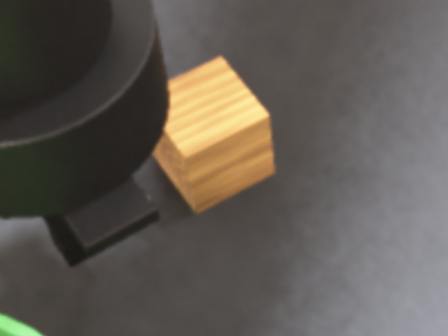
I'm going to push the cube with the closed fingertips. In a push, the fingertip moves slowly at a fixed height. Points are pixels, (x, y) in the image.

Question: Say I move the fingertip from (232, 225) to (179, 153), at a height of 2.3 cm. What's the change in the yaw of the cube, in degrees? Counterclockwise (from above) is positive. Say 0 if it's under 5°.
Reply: -25
